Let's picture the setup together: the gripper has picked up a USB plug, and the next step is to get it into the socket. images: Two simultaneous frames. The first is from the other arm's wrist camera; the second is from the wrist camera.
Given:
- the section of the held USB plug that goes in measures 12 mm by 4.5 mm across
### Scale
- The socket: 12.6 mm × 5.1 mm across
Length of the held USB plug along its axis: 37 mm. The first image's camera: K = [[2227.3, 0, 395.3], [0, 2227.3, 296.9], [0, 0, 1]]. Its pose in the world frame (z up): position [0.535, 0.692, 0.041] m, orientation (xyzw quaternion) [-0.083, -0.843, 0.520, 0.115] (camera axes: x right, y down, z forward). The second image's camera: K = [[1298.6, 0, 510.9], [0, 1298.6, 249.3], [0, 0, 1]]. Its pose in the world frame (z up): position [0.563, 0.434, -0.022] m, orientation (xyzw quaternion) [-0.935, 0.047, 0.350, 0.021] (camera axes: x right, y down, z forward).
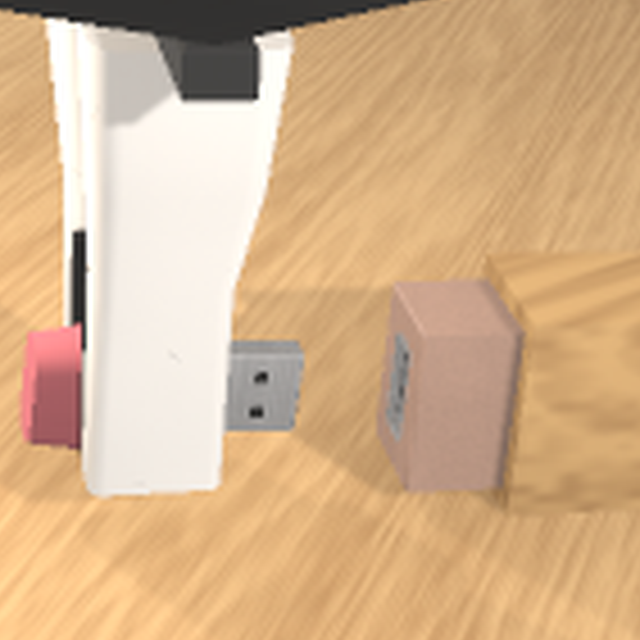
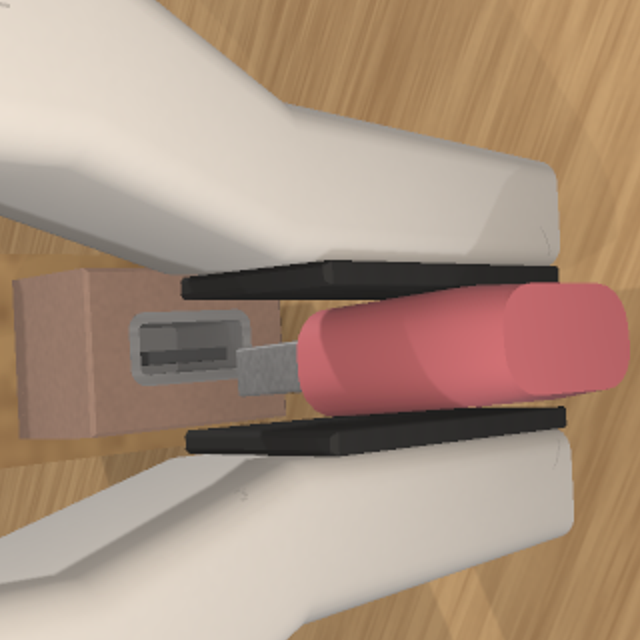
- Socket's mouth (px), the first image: (398, 386)
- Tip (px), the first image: (295, 385)
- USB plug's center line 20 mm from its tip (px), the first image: (152, 386)
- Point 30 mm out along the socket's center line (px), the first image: (182, 393)
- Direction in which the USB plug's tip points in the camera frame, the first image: [0.95, 0.01, 0.32]
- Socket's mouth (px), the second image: (193, 346)
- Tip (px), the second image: (287, 370)
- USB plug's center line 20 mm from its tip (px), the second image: (426, 354)
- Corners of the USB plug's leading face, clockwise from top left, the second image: (234, 349), (335, 345), (338, 389), (237, 397)
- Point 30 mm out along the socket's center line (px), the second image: (393, 327)
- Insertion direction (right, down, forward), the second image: [-0.75, 0.10, 0.65]
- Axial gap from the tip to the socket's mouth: 14 mm
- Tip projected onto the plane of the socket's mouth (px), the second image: (203, 375)
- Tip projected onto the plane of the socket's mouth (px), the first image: (391, 382)
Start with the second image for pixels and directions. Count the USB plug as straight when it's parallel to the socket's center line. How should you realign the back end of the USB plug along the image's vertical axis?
Tilt it down
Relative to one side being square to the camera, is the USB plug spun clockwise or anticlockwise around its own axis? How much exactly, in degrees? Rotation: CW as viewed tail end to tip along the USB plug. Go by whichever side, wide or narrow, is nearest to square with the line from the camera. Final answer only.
2.7° clockwise
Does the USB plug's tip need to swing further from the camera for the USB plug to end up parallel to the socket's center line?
No
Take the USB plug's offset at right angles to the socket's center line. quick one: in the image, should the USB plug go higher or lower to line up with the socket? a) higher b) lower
a
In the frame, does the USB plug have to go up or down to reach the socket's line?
It has to go up in the frame.
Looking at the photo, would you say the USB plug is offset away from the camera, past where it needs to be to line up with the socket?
Yes
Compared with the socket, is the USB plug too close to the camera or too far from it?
Too far
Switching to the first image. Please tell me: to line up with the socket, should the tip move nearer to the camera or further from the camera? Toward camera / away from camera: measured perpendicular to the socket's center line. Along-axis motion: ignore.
Nearer
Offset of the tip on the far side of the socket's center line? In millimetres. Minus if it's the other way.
+3
